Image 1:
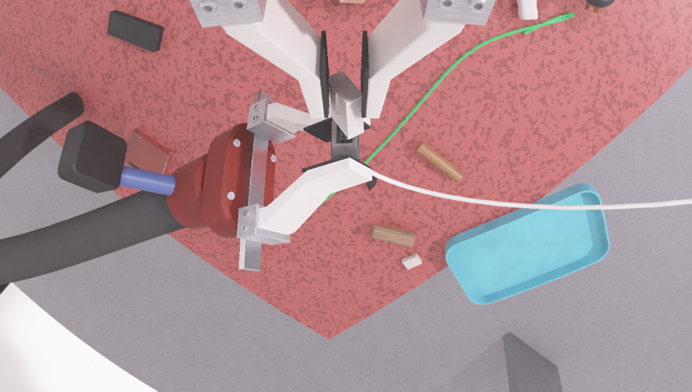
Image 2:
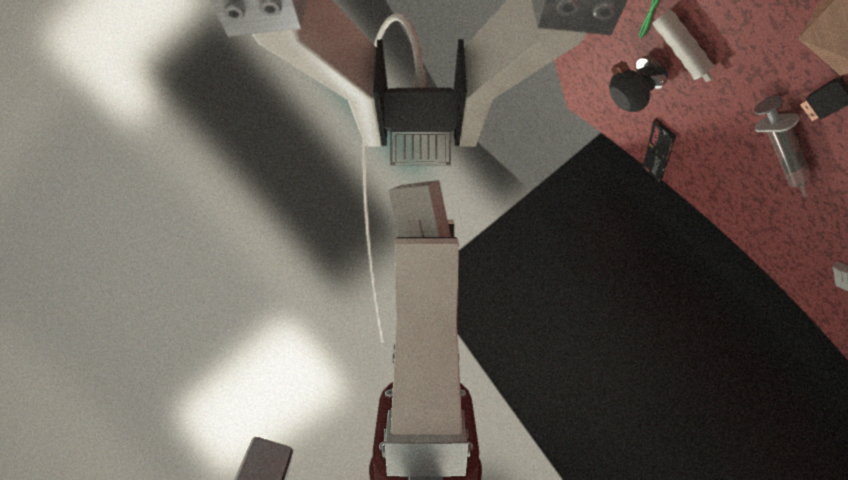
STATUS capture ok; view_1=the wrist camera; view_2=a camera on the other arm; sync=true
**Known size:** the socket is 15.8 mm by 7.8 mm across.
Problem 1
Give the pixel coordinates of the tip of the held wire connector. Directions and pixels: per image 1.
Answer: (347, 124)
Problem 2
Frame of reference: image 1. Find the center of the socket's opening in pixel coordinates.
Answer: (343, 127)
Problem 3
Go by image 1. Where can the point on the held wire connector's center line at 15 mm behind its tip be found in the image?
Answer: (345, 100)
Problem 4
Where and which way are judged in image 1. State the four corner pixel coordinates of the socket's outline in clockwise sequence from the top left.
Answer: (335, 113), (352, 112), (352, 143), (335, 143)
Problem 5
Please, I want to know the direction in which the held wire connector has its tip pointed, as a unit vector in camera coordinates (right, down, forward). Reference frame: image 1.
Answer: [0.06, 0.49, 0.87]
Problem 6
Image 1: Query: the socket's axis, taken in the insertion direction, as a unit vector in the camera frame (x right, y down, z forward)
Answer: [0.05, 0.30, 0.95]
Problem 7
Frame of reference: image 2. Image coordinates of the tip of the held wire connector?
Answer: (413, 184)
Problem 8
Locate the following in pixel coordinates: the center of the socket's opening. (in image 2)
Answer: (420, 163)
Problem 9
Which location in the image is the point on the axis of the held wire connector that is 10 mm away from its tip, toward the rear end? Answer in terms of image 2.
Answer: (419, 214)
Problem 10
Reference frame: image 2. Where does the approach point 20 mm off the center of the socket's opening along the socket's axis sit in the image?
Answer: (420, 224)
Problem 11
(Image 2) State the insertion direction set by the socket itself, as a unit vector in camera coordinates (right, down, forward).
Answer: [0.00, -0.96, -0.28]
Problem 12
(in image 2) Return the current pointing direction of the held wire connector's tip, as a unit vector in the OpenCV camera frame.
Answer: [-0.21, -0.94, -0.26]
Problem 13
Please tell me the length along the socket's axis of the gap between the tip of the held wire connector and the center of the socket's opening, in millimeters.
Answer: 7.2
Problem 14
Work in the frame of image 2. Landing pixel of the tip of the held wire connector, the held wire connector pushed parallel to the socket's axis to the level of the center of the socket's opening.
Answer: (413, 162)
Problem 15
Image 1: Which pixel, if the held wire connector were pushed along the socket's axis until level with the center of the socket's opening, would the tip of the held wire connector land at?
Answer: (348, 132)
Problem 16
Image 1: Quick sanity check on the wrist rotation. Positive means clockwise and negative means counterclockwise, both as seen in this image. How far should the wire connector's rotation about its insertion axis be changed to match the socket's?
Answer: 30.4°
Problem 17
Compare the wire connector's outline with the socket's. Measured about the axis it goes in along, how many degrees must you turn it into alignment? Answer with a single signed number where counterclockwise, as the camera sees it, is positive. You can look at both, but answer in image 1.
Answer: -30.4 degrees
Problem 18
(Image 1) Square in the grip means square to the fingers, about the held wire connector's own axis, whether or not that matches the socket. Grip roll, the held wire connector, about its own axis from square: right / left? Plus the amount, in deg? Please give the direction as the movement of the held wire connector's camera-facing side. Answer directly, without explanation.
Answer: 29.8° right
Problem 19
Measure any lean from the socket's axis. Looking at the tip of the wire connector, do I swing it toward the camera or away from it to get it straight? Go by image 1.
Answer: Away
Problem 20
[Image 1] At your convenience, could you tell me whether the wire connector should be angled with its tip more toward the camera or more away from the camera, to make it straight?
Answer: Away
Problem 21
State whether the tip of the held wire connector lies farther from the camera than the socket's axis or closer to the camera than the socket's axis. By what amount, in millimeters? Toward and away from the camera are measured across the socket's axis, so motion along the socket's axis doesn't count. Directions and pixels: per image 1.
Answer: 2.5 mm closer
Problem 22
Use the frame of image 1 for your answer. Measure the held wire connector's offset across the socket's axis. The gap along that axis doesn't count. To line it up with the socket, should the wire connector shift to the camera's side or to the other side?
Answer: the other side
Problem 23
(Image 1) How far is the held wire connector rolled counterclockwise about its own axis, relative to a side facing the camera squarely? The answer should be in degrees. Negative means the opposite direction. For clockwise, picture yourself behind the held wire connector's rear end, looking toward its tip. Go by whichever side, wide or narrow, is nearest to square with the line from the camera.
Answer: 26.2
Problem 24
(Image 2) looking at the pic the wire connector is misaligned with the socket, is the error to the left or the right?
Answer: to the left
